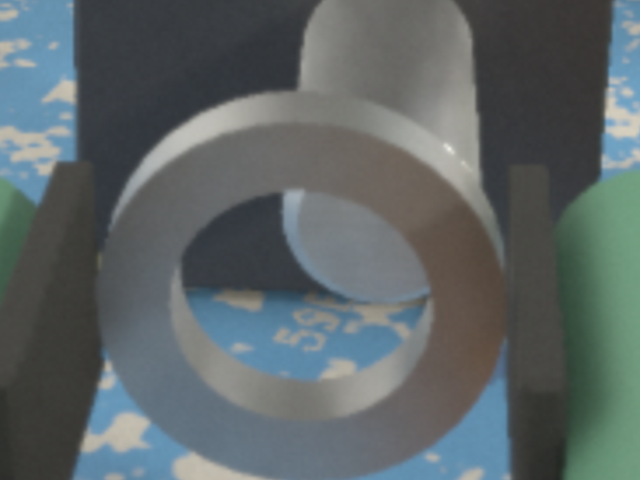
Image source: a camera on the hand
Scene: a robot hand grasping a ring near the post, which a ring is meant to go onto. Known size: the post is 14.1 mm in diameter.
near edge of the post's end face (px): [387, 146]
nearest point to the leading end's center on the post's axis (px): [379, 315]
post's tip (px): [382, 222]
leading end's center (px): [305, 270]
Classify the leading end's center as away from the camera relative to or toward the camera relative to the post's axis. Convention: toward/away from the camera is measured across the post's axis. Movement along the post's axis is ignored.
toward
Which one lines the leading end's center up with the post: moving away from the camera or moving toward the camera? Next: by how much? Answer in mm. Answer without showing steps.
away, 2.9 mm
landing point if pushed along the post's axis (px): [314, 180]
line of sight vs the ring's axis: 31 degrees
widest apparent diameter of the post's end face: 169 px
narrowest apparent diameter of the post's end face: 150 px
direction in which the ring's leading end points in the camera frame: [0.04, -0.32, 0.95]
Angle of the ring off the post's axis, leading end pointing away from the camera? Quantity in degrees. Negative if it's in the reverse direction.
0
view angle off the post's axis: 29 degrees
